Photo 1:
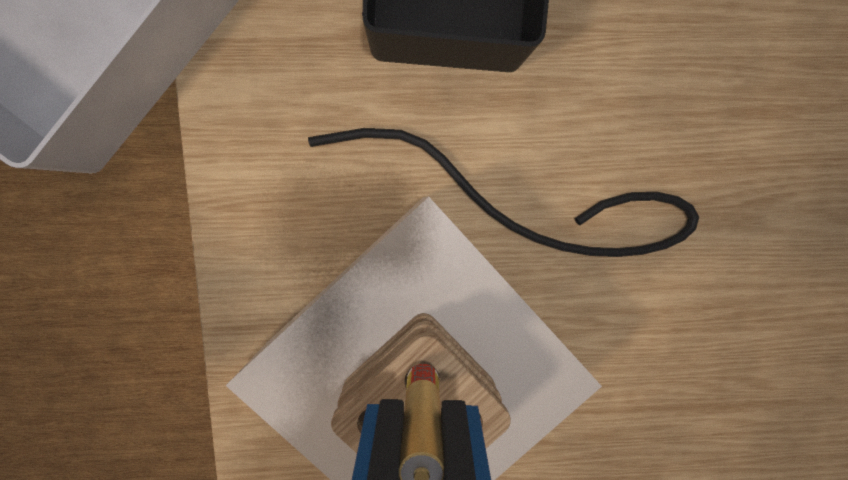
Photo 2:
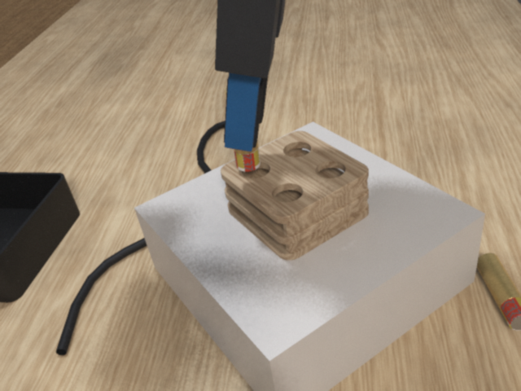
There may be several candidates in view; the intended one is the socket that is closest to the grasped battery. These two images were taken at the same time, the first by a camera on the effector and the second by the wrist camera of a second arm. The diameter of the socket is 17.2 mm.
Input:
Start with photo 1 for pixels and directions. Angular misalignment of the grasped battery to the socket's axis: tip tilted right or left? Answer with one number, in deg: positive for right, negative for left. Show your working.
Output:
Tip at (422, 377)
50 mm back along its center line: (421, 473)
If it were straight, that would be at (430, 466)
The difference has a component of 9.8 px left
At about 3.24 px/mm, that's 9.8 / 3.24 = 3.0 mm
Its tail end leans asin(3.0 / 50) = 3° that way, so its tip points right
So: +3

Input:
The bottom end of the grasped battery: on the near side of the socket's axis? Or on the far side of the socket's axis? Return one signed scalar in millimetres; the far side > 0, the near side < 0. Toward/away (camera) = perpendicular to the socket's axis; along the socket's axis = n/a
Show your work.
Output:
Photo 1: tip at (422, 377), socket at (422, 380)
Photo 2: tip at (248, 164), socket at (255, 169)
Let g be the gap along the axis, d the offset away from photo 1's camera, and s the offset to the right in photo 1
s ≈ 0.3 mm
In photo 1 it looks -1.4 mm out along the axis: 0.51 g + 0.86 d = -1.4
In photo 2 it looks 3.9 mm out along the axis: 0.83 g - 0.08 d + 0.55 s = 3.9
Solving: g = 4.1 mm, d = -4.1 mm
So: -4.1

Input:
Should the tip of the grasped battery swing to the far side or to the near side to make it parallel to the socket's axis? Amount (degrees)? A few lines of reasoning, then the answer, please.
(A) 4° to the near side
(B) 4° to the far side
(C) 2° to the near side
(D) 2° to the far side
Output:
Tip at (422, 377)
50 mm back along its center line: (421, 473)
If it were straight, that would be at (430, 466)
The difference has a component of 6.1 px to the far side
At about 2.94 px/mm, that's 6.1 / 2.94 = 2.1 mm
Its tail end leans asin(2.1 / 50) = 2° that way, so its tip points to the near side
So: D

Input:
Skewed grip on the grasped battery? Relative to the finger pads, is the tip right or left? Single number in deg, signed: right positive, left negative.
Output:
0
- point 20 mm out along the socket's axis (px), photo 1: (424, 408)
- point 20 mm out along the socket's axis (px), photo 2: (251, 140)
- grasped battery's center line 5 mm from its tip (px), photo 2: (247, 157)
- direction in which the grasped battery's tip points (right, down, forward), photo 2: [0.09, 0.76, 0.65]
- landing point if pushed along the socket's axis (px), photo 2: (249, 170)
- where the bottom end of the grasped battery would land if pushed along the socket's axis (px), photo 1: (422, 372)
